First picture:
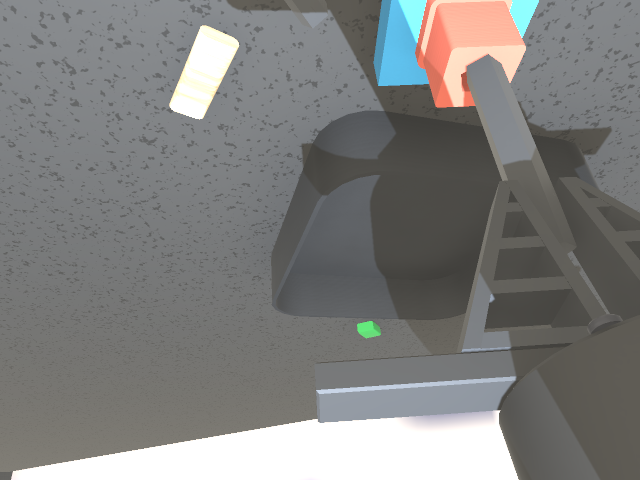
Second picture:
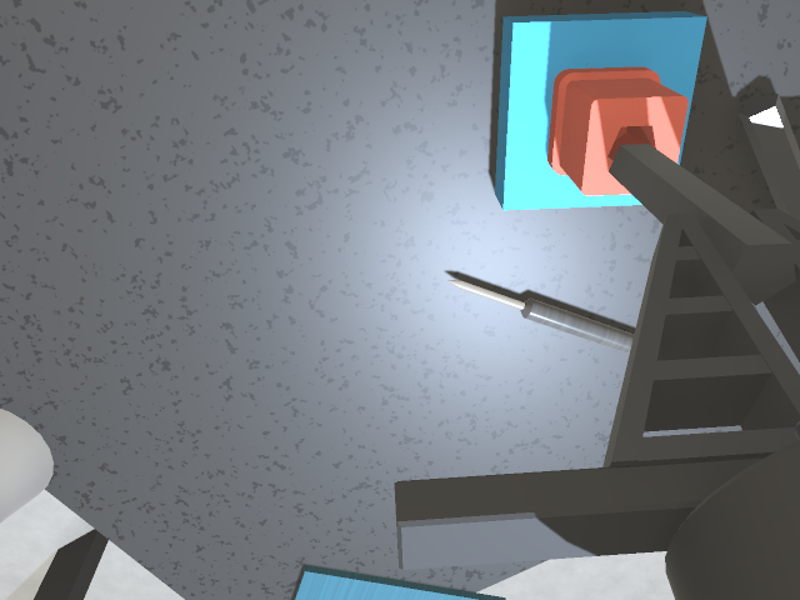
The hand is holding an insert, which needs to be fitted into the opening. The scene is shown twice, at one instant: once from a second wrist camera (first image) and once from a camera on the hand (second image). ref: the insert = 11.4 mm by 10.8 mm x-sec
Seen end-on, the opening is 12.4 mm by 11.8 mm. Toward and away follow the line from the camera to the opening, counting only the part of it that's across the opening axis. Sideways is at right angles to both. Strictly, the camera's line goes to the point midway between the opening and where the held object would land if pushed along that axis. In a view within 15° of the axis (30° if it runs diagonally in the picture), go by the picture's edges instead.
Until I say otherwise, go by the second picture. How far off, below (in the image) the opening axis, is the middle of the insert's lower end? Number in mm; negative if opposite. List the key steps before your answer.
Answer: Tip at [632, 163], opening at [633, 147]
Gap along the axis ≈ 0.5 mm
Pushed straight in, it lands at [631, 163]
Its miss has a component of 15.8 px toward the bottom of the picture
Scale that way ≈ 4.02 px/mm
Offset = 15.8 / 4.02 = 3.9 mm
Answer: +3.9
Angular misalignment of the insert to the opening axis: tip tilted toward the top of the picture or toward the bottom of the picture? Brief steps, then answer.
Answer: Tip at [632, 163]
50 mm back along its center line: [720, 237]
If it were straight, that would be at [728, 247]
The difference has a component of 10.2 px toward the top of the picture
At about 5.2 px/mm, that's 10.2 / 5.2 = 2.0 mm
Its rear end leans asin(2.0 / 50) = 2° that way, so its tip points toward the bottom of the picture
Answer: down
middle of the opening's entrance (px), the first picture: [477, 78]
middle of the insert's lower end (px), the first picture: [482, 69]
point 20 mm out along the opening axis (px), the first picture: [494, 123]
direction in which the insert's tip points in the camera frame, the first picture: [-0.11, -0.88, 0.46]
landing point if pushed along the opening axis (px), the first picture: [481, 68]
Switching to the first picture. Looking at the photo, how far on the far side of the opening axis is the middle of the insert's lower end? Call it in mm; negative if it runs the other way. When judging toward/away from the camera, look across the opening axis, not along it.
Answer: -3.4
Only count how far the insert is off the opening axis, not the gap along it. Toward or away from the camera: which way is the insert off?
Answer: Toward the camera
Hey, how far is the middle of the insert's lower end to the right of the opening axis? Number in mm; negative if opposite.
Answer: +2.1
